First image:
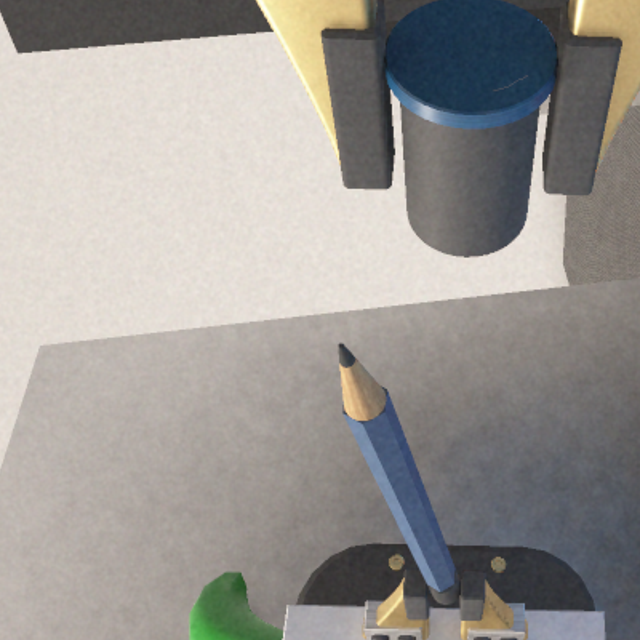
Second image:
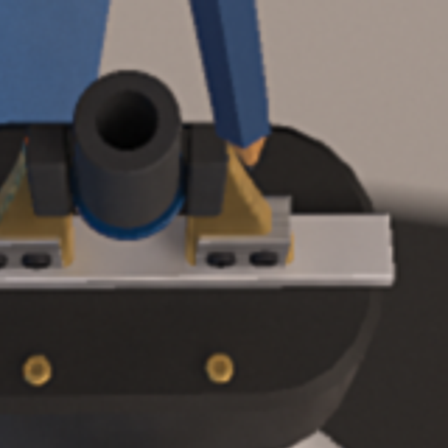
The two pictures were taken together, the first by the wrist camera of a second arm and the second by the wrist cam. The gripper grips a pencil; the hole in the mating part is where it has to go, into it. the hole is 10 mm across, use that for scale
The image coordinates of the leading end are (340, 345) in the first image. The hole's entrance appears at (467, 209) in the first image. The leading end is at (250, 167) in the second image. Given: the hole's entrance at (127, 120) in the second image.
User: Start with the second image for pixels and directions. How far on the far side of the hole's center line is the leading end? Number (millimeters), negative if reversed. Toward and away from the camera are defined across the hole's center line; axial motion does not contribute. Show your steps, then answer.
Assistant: The second image: leading end at (250, 167), hole at (127, 120)
The first image: leading end at (340, 345), hole at (467, 209)
Let g be the gap along the axis, d the offset away from the second image's camera, and s the offset to the right in the second image
s ≈ 19.0 mm
In the second image it looks -7.3 mm out along the axis: 0.35 g + 0.93 d - 0.1 s = -7.3
In the first image it looks 20.6 mm out along the axis: 0.62 g - 0.78 d + 0.06 s = 20.6
Solving: g = 16.3 mm, d = -12.0 mm
Final answer: -12.0
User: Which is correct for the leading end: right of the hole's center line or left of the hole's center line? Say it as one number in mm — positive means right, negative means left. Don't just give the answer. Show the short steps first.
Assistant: Leading end at (250, 167), hole at (127, 120)
Gap along the axis ≈ 16.4 mm
Pushed straight in, it lands at (244, 204)
Its miss has a component of 122.8 px right
Scale that way ≈ 6.46 px/mm
Offset = 122.8 / 6.46 = 19.0 mm
Final answer: 19.0
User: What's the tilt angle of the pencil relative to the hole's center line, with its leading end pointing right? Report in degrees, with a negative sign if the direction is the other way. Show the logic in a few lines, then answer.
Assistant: Leading end at (250, 167)
50 mm back along its center line: (226, 22)
If it were straight, that would be at (275, 23)
The difference has a component of 48.7 px left
At about 8.53 px/mm, that's 48.7 / 8.53 = 5.7 mm
Its back end leans asin(5.7 / 50) = 7° that way, so its leading end points right
Final answer: 7
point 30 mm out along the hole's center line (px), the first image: (464, 318)
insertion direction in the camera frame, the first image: [0.03, -0.60, -0.80]
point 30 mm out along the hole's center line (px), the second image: (125, 43)
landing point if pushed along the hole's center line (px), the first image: (328, 284)
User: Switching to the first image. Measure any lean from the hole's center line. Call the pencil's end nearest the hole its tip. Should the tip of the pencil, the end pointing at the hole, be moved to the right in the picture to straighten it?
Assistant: Yes
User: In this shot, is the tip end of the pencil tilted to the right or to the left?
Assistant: It's tilted to the left.
